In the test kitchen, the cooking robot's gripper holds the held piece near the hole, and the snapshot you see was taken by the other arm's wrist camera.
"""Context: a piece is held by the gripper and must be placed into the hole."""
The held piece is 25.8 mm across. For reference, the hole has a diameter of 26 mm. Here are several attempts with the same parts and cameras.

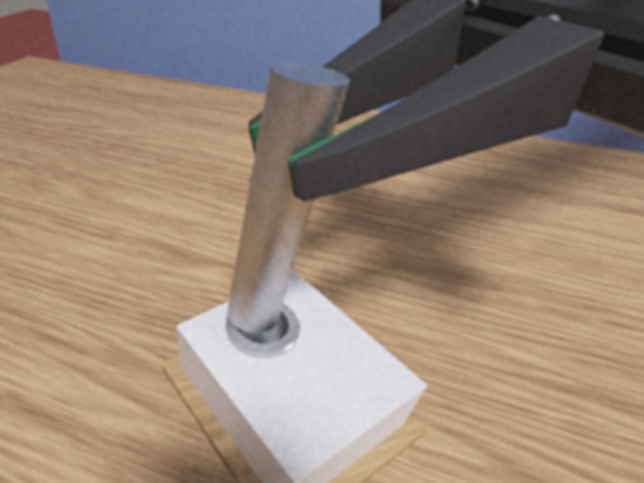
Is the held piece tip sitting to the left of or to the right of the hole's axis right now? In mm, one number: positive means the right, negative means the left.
-5.2

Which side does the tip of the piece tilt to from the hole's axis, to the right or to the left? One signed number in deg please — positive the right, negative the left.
-6

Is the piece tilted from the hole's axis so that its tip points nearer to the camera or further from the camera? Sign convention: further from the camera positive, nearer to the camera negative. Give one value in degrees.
-4
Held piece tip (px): [252, 313]

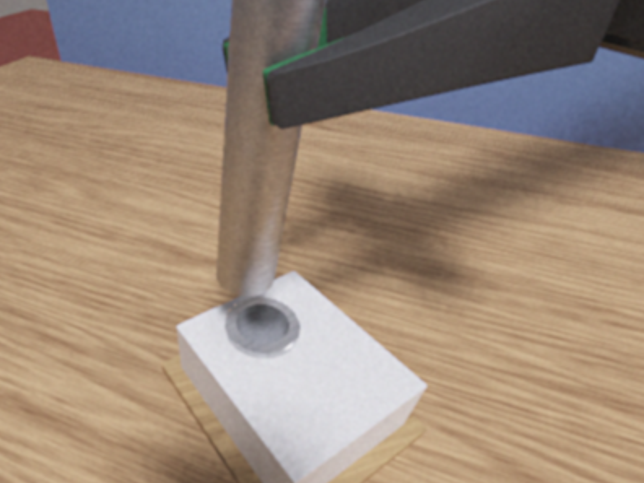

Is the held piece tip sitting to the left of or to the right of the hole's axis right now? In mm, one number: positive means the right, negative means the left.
-9.8

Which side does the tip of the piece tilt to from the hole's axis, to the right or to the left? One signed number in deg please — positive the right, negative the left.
-3

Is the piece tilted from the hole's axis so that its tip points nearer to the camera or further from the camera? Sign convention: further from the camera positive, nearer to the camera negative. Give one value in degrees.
-2
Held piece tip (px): [245, 276]

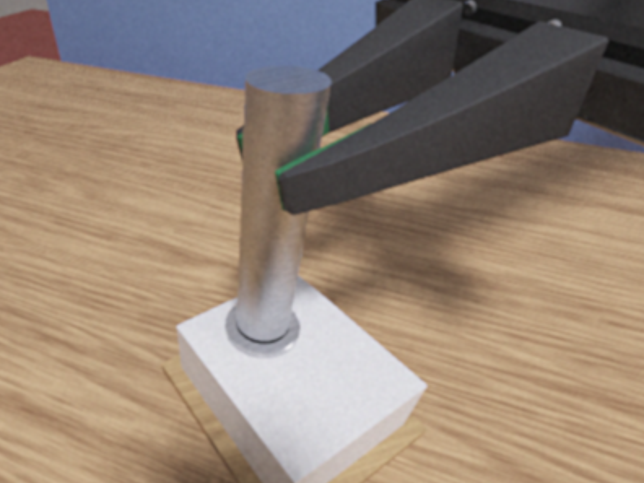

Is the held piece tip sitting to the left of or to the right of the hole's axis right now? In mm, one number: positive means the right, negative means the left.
0.0

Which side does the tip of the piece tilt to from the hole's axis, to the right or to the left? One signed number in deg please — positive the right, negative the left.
0

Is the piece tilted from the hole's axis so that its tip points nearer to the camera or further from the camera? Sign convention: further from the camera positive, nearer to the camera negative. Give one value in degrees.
0
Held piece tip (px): [263, 319]

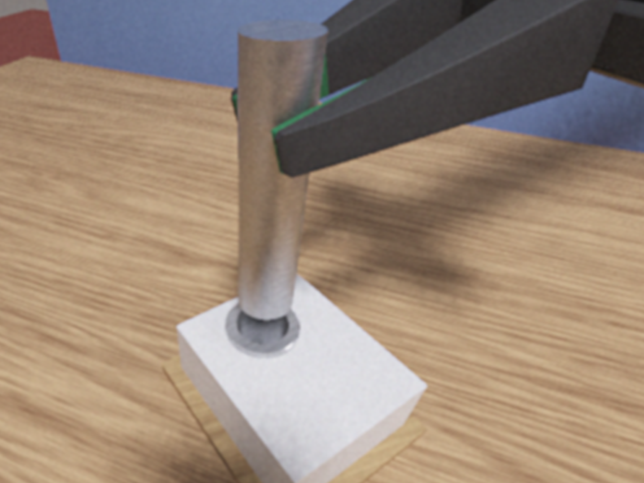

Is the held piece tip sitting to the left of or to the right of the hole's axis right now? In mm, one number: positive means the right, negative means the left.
+0.2

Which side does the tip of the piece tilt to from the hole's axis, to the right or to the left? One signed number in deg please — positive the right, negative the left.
+2

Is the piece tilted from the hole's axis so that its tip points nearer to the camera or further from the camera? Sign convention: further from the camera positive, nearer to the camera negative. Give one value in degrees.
0
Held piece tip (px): [265, 298]

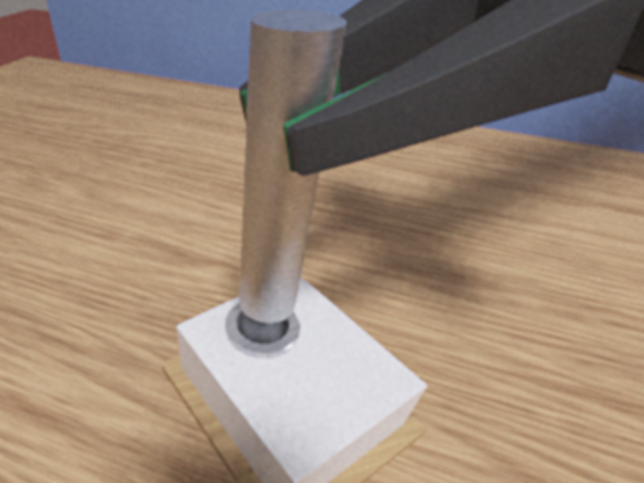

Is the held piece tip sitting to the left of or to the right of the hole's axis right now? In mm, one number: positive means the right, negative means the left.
+1.1

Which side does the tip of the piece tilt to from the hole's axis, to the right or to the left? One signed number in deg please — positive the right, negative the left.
0

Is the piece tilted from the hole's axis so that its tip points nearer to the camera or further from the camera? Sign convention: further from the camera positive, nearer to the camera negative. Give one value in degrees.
0
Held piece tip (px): [267, 301]

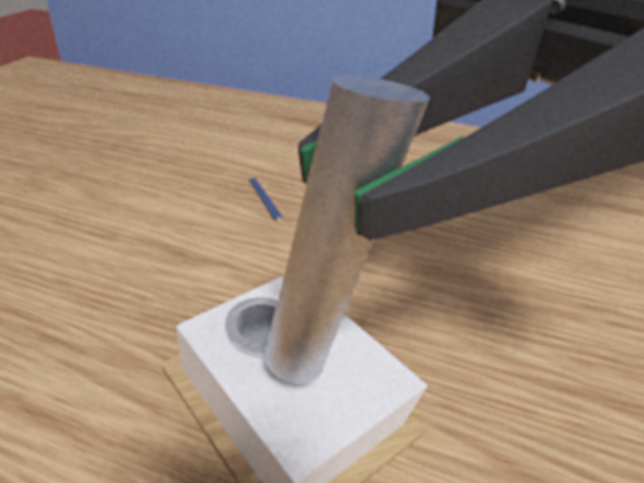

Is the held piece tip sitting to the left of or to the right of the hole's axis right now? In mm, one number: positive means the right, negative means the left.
+16.5

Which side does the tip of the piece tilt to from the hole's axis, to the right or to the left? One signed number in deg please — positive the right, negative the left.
-5

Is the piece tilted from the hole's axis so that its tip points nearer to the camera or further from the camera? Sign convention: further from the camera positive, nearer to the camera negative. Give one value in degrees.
-7
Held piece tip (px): [293, 359]

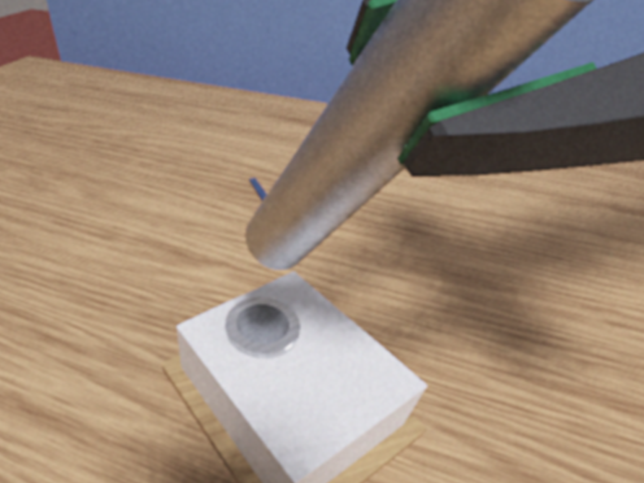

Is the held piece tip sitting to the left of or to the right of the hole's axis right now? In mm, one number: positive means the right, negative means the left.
+1.9

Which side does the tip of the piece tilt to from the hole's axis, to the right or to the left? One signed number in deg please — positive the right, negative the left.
-19

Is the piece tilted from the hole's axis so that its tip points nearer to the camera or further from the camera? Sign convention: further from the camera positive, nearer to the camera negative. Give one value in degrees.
+24
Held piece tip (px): [276, 239]
